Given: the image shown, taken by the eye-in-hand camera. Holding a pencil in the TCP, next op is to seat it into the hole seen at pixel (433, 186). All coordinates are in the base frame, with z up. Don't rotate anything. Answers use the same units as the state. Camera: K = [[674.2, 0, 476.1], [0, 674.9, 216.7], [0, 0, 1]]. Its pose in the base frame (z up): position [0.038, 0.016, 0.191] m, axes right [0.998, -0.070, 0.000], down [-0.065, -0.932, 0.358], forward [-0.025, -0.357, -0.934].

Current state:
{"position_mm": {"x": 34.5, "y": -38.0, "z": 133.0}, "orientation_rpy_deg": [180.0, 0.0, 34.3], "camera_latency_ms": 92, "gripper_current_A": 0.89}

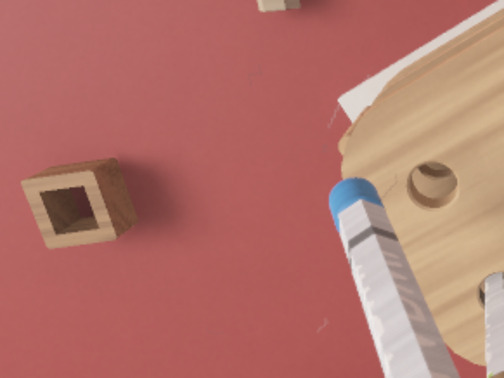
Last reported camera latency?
92 ms
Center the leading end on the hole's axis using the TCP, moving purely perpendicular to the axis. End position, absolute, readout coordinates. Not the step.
{"x": 48.3, "y": -42.9, "z": 133.0}
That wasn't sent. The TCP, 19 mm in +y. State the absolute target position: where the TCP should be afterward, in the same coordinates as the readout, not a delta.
{"x": 34.5, "y": -19.0, "z": 133.0}
